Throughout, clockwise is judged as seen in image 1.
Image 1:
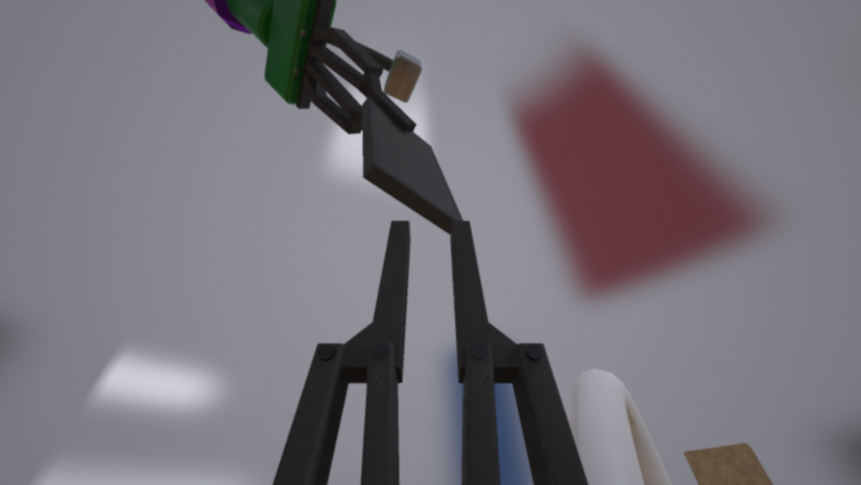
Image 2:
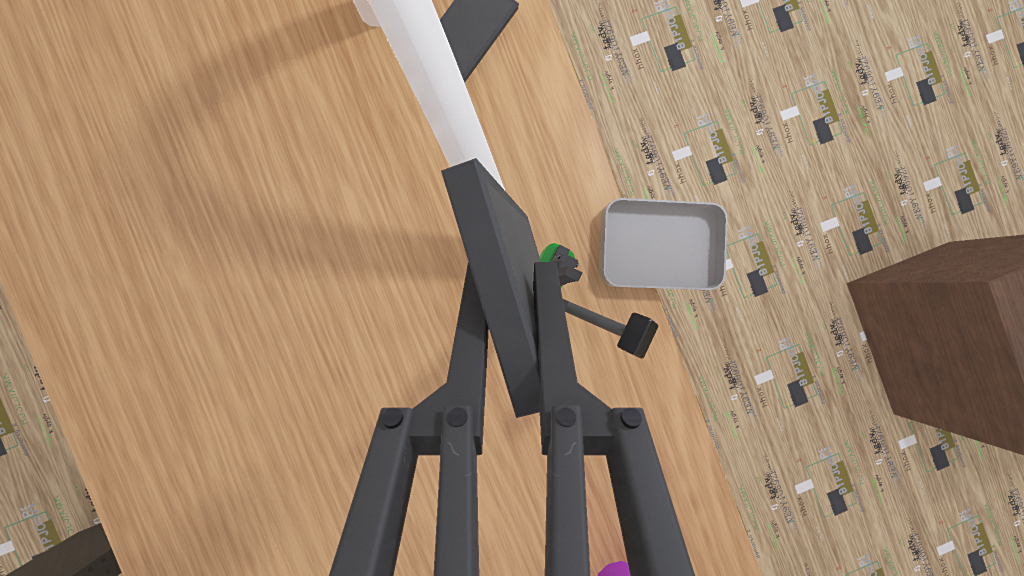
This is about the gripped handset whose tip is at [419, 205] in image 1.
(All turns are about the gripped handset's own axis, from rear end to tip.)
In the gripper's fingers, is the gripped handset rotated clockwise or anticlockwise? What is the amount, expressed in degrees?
clockwise, 17°
